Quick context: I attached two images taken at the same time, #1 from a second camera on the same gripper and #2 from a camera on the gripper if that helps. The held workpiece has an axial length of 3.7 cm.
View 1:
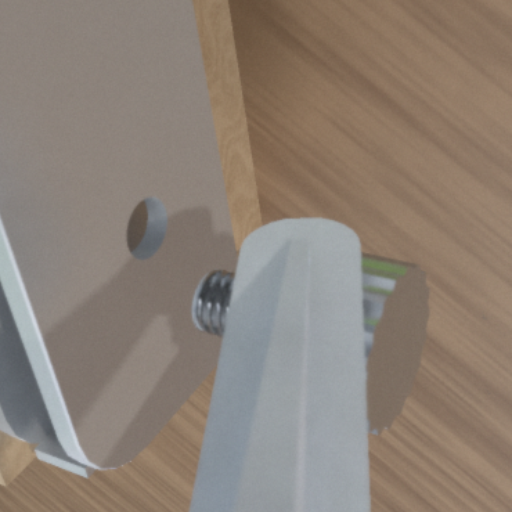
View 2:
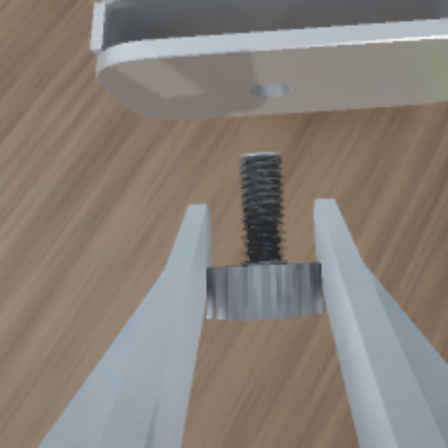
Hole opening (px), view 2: (271, 90)
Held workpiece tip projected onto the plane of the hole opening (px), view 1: (113, 274)
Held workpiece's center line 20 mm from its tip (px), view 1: (306, 325)

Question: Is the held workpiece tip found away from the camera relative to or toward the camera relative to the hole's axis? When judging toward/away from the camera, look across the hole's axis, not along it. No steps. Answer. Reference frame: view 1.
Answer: Toward
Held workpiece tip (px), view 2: (260, 155)
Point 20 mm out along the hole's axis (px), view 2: (274, 156)
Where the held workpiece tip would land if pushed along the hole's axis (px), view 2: (257, 78)
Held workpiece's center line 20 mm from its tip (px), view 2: (263, 236)
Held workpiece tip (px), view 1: (208, 299)
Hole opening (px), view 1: (147, 228)

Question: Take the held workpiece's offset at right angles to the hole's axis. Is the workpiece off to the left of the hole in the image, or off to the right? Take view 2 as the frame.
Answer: It's off to the left.

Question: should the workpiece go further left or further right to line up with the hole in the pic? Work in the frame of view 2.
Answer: further right
